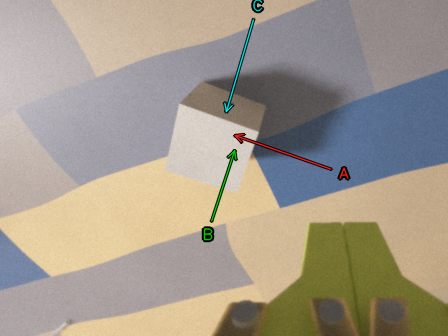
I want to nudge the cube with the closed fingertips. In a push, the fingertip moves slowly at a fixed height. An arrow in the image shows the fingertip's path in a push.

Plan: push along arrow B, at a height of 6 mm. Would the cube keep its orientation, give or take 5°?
No.
